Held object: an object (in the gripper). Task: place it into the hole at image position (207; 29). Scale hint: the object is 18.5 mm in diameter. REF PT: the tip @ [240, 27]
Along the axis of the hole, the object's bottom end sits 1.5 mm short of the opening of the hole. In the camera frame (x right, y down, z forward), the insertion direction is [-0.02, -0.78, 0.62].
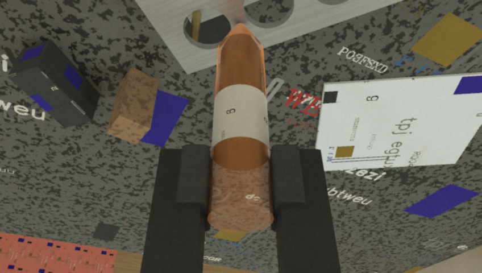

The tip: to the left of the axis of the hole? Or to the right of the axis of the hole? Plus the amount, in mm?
14 mm right
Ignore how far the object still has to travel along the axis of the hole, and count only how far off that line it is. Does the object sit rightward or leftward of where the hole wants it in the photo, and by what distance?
Rightward, 14 mm
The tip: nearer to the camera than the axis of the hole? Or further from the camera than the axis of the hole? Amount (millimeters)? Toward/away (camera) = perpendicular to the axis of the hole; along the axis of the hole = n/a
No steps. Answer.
3 mm nearer
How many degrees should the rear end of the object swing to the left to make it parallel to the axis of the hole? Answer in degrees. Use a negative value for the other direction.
-1
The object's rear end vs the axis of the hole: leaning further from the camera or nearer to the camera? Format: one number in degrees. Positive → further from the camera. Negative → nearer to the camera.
0
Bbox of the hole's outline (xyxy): [183, 8, 231, 49]
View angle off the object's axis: 35°
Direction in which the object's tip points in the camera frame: [0.00, -0.79, 0.62]
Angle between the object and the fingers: 0°
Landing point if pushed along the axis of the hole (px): [240, 25]
